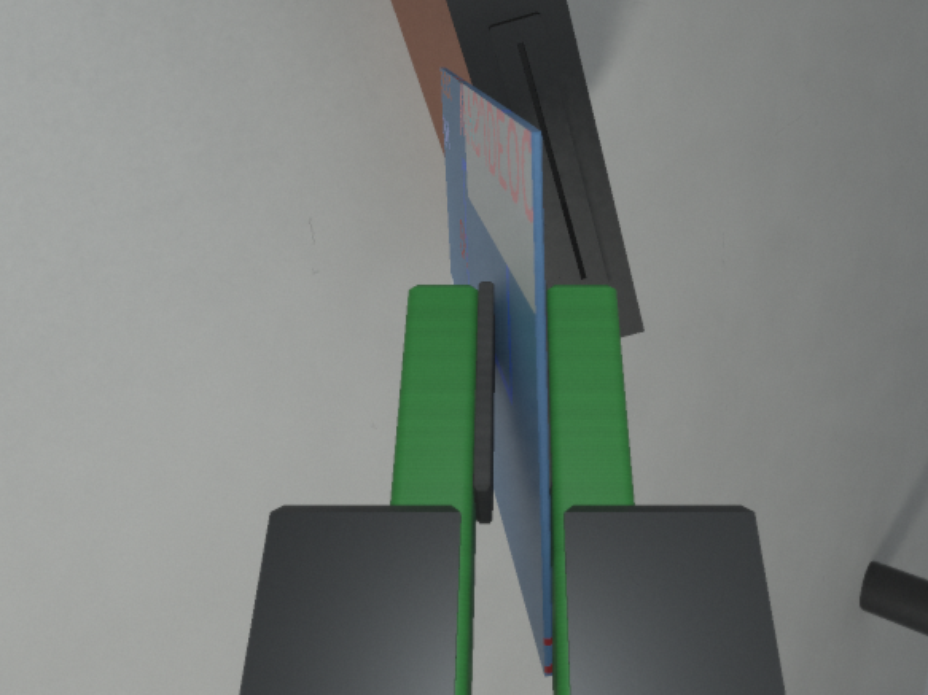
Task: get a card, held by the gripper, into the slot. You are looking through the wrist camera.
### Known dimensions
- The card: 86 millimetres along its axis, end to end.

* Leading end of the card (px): (449, 212)
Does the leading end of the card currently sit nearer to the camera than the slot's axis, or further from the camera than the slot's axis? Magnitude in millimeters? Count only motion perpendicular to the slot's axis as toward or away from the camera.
0 mm
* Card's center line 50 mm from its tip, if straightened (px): (454, 388)
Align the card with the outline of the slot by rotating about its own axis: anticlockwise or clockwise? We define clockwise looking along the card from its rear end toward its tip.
Anticlockwise
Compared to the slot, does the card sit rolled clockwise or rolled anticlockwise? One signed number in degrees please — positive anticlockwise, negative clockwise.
-15
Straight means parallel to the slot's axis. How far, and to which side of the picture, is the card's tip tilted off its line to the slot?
7° to the left
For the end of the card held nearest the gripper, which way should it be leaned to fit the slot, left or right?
left
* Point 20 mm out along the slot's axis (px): (568, 219)
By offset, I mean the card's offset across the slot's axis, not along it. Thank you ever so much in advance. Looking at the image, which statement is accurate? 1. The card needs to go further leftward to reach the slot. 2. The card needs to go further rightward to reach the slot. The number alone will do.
2
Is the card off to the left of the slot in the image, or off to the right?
It's off to the left.
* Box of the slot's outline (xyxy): [518, 47, 585, 275]
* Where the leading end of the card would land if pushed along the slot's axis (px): (449, 186)
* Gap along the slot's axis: 11 mm
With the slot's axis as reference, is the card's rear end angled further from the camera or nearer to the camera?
Nearer
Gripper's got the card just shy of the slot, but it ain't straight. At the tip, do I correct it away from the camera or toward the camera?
Toward
